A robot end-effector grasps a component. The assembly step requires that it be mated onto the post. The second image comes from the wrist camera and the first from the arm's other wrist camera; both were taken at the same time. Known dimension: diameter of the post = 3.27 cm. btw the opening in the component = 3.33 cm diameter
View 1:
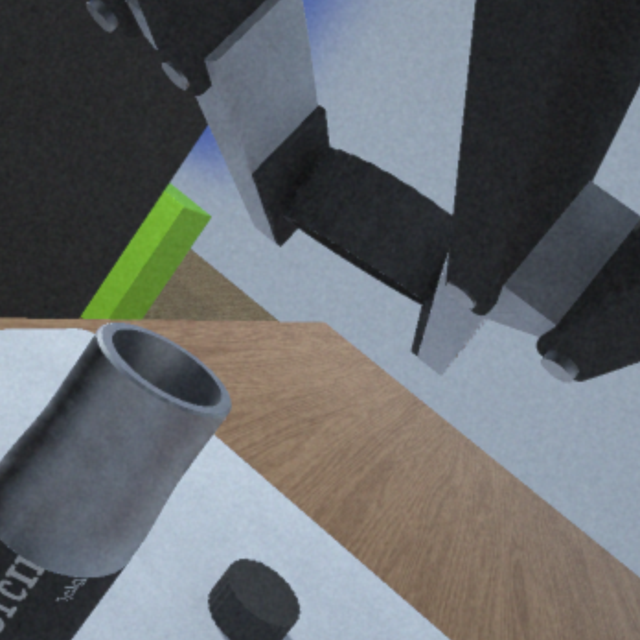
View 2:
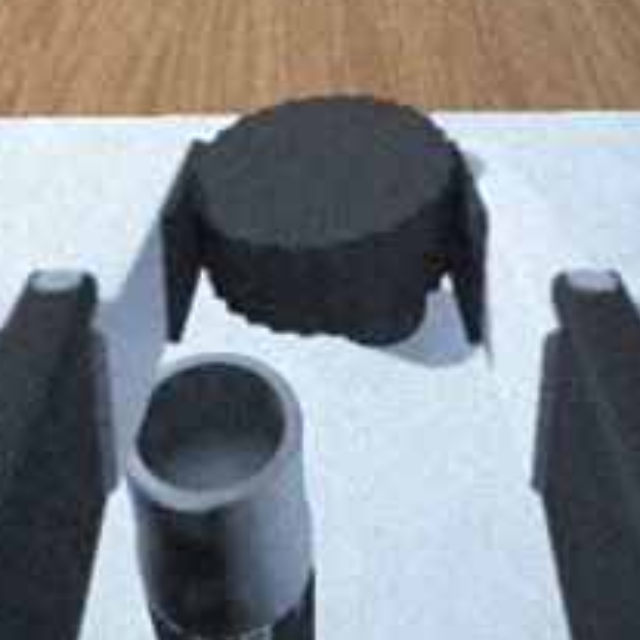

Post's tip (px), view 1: (169, 366)
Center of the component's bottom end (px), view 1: (362, 265)
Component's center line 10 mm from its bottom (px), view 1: (387, 223)
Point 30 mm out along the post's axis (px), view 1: (247, 255)
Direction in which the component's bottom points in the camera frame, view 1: [-0.52, 0.85, 0.05]
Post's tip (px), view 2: (210, 423)
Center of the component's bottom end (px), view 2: (330, 247)
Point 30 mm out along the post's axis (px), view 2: (195, 308)
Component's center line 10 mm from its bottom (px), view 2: (322, 192)
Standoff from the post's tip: 43.1 mm
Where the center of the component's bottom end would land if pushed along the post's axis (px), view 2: (329, 421)
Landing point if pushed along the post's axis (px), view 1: (241, 428)
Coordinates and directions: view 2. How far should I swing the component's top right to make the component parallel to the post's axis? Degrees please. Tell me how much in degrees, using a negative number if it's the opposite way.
6
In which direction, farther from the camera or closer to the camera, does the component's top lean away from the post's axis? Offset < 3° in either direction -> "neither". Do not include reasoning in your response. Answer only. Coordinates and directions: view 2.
Farther
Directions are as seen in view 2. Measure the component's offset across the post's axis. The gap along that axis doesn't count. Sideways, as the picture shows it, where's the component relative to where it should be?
Too far right
